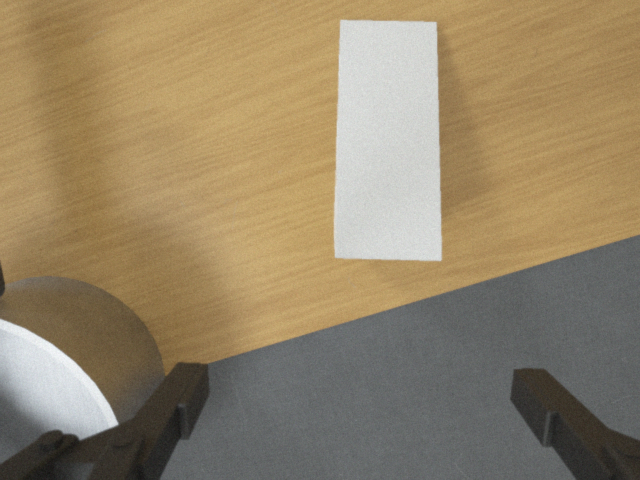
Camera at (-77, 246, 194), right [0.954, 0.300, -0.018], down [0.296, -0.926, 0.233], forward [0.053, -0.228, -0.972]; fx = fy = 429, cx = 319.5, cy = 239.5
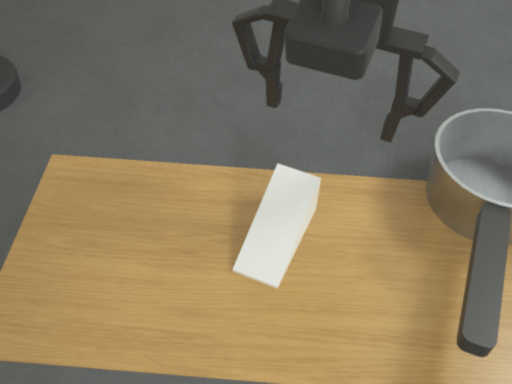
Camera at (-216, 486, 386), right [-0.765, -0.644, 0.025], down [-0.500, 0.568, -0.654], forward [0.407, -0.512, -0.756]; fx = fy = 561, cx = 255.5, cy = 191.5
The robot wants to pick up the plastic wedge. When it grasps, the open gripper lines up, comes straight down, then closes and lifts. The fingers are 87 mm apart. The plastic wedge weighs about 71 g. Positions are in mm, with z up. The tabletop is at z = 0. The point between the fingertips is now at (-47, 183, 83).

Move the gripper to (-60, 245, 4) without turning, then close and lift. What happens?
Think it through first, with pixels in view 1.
Open fingertips: (264, 149) and (465, 151)
Their height above the table: 4 mm
Way in: clear.
The fingers overlap it by 24 mm from their tips.
Width at the pads: 38 mm
Once gripped, the pads press on it head-on.
Weight: about 71 g
Center of mass: (383, 166), 6 mm horizontally from the middle of where it's gripped
The pads can hold that.
Answer: It's held firmly, and lifts cleanly.

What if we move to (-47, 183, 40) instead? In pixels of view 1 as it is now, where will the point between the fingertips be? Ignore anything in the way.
(351, 319)

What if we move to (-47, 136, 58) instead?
(314, 451)
